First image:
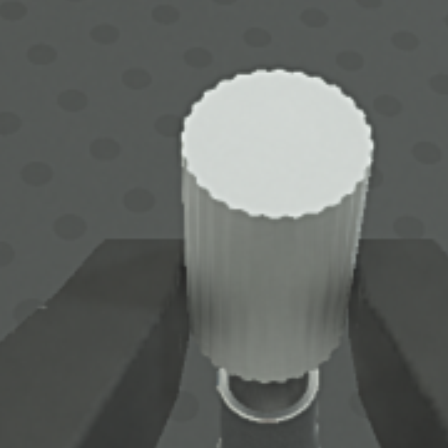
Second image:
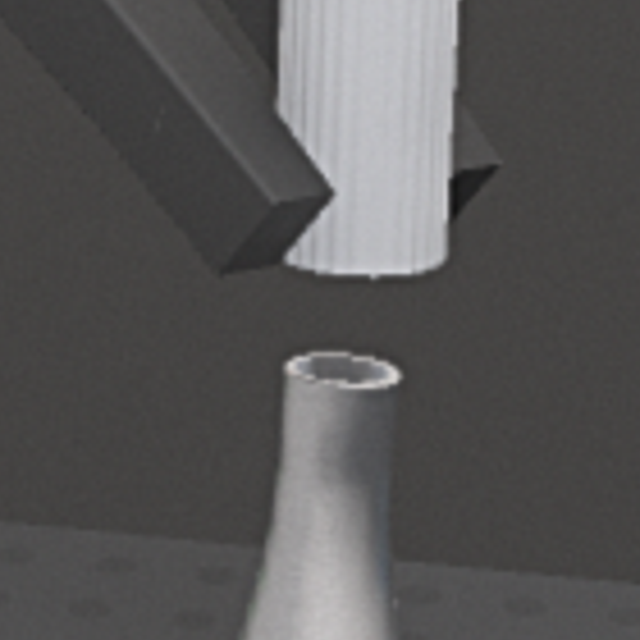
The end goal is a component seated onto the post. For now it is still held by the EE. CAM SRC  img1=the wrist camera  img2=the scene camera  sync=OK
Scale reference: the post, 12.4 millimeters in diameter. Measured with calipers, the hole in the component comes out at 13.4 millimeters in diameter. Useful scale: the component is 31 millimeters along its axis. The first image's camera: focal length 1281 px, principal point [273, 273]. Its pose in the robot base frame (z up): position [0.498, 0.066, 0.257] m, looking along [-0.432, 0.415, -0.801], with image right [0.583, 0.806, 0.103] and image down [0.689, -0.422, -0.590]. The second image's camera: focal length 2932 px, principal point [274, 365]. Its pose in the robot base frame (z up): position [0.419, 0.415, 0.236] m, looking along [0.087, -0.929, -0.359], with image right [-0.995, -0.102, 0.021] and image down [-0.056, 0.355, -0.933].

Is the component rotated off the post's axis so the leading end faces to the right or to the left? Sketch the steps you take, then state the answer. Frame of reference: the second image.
Leading end at [358, 253]
20 mm back along its center line: [366, 65]
If it were straight, that would be at [374, 65]
The difference has a component of 7.5 px to the left
At about 9.71 px/mm, that's 7.5 / 9.71 = 0.8 mm
Its back end leans asin(0.8 / 20) = 2° that way, so its leading end points to the right
Final answer: right
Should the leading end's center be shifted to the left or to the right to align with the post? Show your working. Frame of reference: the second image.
Leading end at [358, 253], post at [342, 369]
Gap along the axis ≈ 12.9 mm
Pushed straight on, it lands at [349, 371]
Its miss has a component of 6.4 px to the right
Scale that way ≈ 9.42 px/mm
Offset = 6.4 / 9.42 = 0.7 mm
Final answer: left
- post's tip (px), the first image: [268, 376]
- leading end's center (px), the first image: [266, 313]
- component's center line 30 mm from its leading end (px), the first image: [277, 145]
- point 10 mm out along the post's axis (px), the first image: [267, 332]
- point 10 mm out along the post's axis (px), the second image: [350, 278]
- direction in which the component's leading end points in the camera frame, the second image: [-0.03, 0.96, 0.28]
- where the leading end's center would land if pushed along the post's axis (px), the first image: [267, 370]
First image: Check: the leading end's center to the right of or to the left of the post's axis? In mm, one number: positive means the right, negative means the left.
-0.1
